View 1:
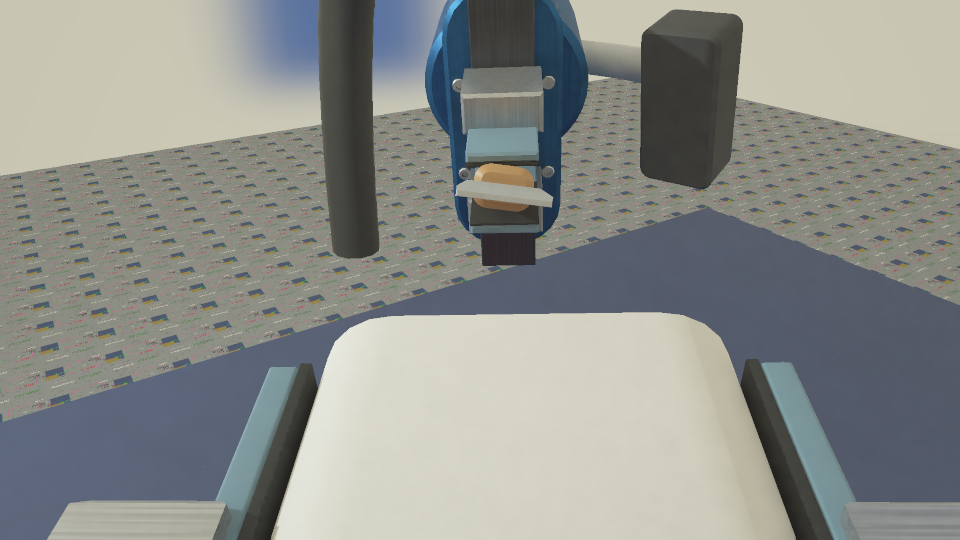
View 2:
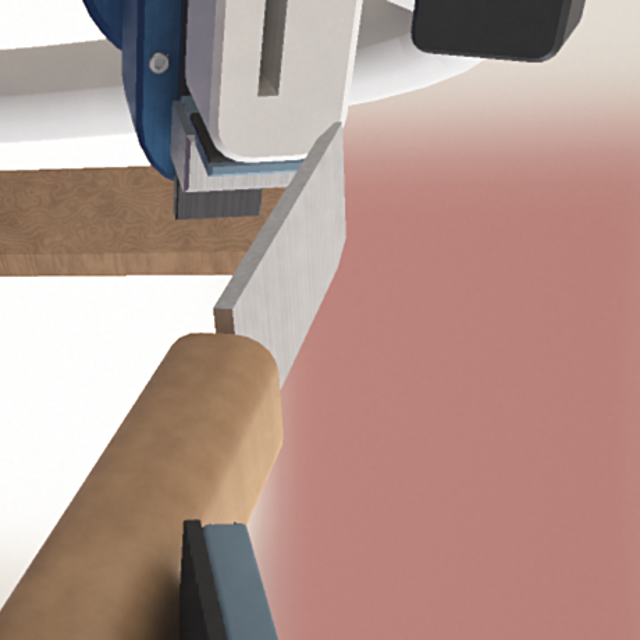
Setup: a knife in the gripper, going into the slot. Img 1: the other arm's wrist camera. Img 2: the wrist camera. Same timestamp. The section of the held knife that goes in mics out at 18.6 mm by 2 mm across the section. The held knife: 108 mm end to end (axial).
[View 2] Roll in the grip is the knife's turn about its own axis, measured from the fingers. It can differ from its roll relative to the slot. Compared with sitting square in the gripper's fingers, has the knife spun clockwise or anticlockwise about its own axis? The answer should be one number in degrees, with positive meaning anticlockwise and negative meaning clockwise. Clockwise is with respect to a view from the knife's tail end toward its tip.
9
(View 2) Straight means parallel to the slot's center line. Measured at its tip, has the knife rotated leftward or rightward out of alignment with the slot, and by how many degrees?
Rightward, 26°
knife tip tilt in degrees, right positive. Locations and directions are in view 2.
26
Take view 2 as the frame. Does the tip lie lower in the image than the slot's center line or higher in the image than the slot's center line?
Lower
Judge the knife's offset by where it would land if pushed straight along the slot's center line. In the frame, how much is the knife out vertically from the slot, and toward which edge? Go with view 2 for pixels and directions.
4.9 mm, toward the bottom edge
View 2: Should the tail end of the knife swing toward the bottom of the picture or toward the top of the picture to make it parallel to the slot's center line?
Up
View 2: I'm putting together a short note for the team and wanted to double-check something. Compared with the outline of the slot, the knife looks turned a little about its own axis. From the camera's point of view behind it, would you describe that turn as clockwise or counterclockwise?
Counterclockwise
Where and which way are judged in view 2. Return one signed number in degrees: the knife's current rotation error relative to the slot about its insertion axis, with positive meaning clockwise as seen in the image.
-9
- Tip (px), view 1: [504, 198]
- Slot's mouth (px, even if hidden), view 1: [539, 409]
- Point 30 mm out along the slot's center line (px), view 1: [533, 264]
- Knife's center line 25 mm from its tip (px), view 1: [503, 192]
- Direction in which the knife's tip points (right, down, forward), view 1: [-0.03, 0.15, -0.99]
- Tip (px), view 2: [340, 181]
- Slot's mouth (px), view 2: [272, 40]
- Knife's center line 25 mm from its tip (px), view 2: [296, 264]
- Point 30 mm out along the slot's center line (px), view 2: [314, 93]
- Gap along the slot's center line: 53.3 mm
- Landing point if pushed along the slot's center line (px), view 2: [262, 67]
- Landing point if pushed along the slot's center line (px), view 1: [499, 418]
